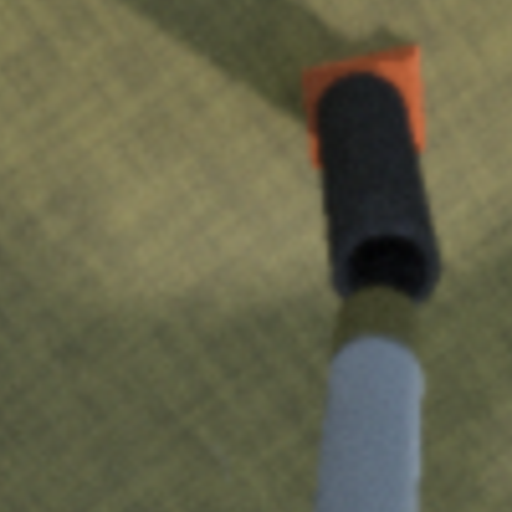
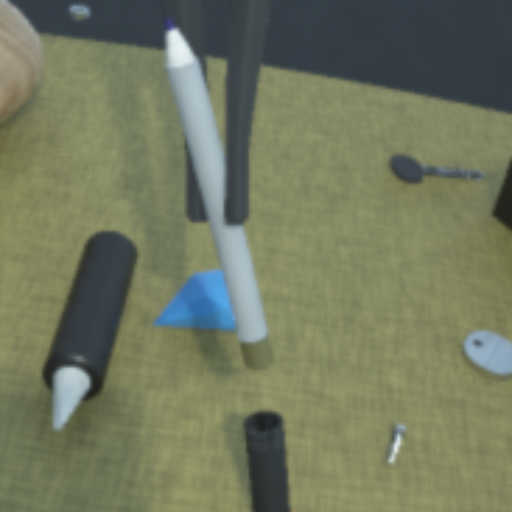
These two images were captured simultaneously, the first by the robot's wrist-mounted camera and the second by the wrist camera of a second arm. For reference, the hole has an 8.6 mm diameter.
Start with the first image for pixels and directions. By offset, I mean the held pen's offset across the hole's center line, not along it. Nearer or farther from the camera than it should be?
nearer
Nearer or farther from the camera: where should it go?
farther
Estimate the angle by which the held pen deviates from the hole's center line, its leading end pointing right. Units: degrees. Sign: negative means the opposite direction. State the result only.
6
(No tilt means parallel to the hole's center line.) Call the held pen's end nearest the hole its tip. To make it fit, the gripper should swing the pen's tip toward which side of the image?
Left
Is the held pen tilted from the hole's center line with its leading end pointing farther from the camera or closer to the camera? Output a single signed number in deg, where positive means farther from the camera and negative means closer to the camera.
0
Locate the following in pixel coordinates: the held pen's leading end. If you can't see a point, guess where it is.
(379, 320)
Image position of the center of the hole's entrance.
(386, 270)
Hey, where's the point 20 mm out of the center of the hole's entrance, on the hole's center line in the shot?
(402, 375)
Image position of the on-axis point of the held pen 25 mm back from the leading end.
(368, 481)
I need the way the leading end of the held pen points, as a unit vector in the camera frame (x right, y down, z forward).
[0.05, -0.51, 0.86]
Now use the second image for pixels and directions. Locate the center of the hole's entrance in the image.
(263, 421)
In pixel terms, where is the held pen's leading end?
(259, 364)
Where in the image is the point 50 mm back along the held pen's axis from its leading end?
(219, 198)
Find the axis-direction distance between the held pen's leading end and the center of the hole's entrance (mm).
16 mm
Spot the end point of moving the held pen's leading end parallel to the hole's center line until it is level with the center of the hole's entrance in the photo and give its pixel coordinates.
(264, 412)
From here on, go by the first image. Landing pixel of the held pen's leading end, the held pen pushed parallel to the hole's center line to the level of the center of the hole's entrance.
(367, 237)
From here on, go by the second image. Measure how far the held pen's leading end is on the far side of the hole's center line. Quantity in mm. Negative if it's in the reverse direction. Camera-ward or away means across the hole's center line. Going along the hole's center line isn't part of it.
4
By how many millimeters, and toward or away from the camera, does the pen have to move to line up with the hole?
4 mm toward the camera.
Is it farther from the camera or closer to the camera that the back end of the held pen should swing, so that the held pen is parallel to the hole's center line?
Closer
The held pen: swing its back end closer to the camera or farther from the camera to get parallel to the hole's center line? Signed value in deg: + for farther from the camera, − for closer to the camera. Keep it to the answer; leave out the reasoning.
-3
